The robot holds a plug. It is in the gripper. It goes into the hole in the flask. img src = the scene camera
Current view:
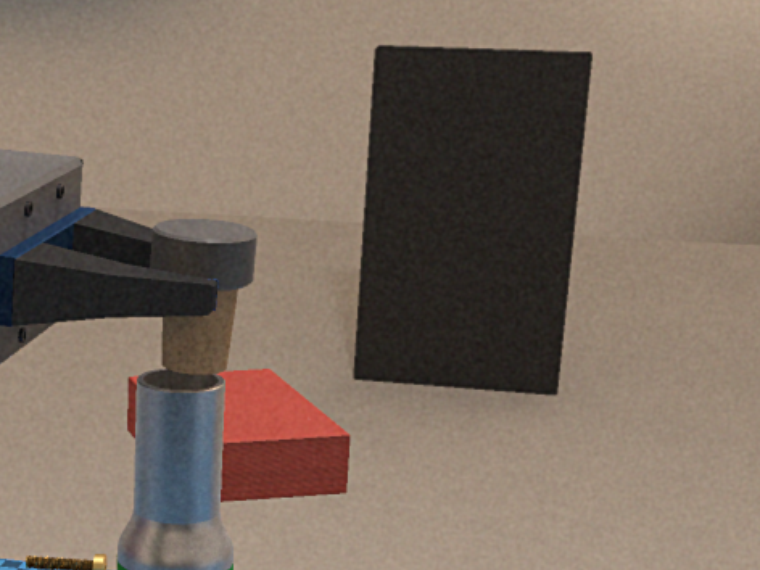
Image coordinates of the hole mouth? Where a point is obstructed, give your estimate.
(180, 379)

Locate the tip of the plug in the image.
(194, 365)

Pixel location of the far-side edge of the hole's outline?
(181, 369)

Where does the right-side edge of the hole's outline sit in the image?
(218, 380)

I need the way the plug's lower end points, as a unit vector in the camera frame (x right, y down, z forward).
[-0.04, 0.93, 0.35]

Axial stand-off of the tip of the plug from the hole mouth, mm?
5.0 mm

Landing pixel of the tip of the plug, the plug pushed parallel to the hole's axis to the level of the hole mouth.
(193, 380)

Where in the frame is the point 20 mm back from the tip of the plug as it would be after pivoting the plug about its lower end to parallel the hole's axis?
(196, 306)

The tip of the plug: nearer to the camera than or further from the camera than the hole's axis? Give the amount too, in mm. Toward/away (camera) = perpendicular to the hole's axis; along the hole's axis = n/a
0.7 mm nearer

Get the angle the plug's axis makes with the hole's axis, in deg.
2
